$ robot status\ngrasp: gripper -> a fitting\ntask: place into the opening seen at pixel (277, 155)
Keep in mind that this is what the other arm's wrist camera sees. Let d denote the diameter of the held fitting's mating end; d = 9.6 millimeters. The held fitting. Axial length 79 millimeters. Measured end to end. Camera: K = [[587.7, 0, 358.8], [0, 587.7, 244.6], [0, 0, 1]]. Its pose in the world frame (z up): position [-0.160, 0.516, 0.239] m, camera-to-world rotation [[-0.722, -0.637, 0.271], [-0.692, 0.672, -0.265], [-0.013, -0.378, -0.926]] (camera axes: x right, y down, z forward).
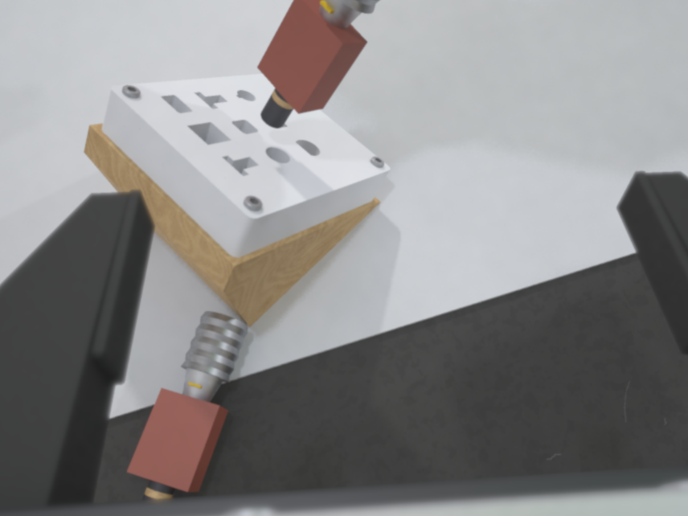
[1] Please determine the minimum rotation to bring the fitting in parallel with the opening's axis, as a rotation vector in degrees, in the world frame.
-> [1, 7, 6]
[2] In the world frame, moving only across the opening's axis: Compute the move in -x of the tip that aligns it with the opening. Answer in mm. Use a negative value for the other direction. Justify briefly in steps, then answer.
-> Move right ≈ 7.2 mm, along [-0.84, -0.42, -0.34]
Move away from the camera ≈ -7.0 mm, along [0.54, -0.65, -0.53]
x: 7.2 × -0.84 + -7.0 × 0.54 = -9.8 mm
Answer: 9.8
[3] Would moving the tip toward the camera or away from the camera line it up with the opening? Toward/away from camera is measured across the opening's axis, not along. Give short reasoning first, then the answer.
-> Tip at (271, 119), opening at (277, 155)
Gap along the axis ≈ 8.9 mm
Pushed straight in, it lands at (263, 139)
Its miss has a component of 9.0 px away from the camera
Scale that way ≈ 1.28 px/mm
Offset = 9.0 / 1.28 = 7.0 mm
Answer: toward
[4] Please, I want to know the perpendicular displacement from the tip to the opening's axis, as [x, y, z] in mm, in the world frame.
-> [-9.8, 1.6, 1.3]
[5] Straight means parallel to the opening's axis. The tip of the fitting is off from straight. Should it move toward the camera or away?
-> toward
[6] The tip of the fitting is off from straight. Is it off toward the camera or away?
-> away
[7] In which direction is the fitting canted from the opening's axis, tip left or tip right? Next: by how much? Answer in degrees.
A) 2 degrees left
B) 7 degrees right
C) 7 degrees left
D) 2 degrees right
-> C
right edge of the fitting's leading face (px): (282, 126)
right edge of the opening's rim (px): (289, 160)
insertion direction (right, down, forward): [-0.43, 0.72, 0.55]
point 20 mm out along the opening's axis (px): (297, 110)
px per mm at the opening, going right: 2.7
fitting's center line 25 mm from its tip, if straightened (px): (296, 60)
